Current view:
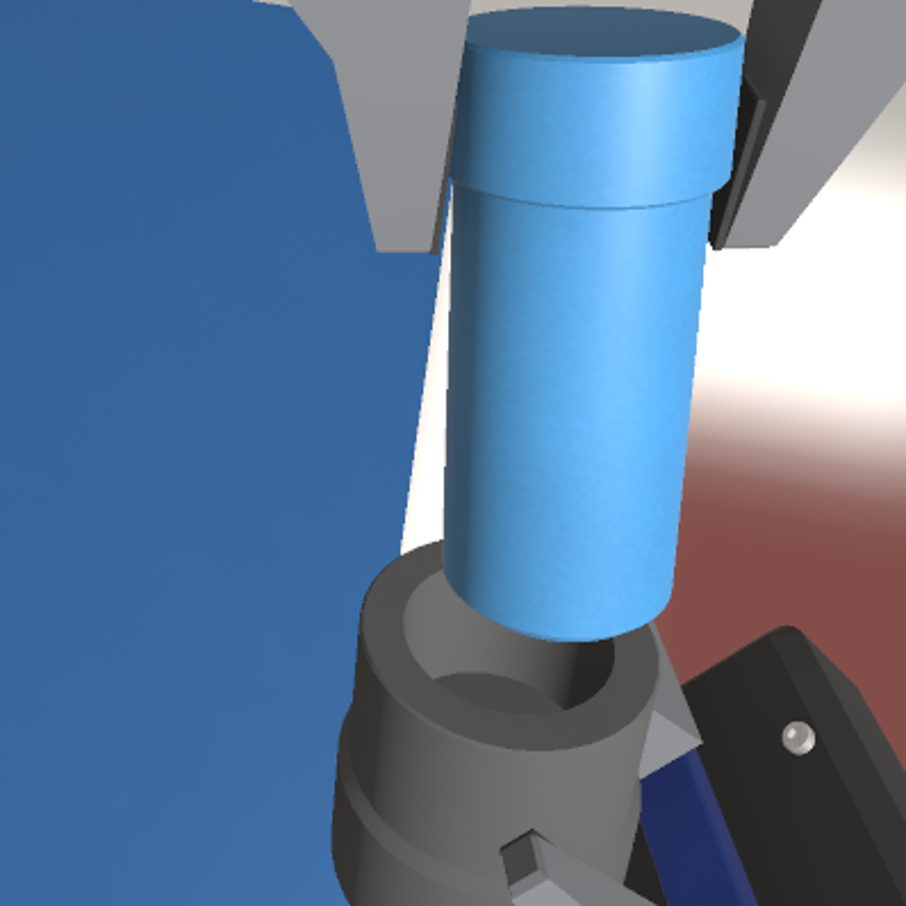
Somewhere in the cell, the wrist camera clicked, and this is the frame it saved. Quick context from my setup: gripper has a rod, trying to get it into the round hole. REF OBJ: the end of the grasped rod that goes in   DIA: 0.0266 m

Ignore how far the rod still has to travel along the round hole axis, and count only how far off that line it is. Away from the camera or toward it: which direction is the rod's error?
Toward the camera.
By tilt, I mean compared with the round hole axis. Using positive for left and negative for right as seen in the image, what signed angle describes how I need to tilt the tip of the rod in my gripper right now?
5°
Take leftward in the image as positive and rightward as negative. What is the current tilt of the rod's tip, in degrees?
-5°
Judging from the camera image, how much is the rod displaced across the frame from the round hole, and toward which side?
5 mm toward the right
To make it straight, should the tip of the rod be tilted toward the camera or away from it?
The tip should be tilted 7° away from the camera.
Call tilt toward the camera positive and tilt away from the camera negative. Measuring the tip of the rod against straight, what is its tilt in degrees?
+7°
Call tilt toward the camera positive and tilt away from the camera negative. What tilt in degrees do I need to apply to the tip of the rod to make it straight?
-7°
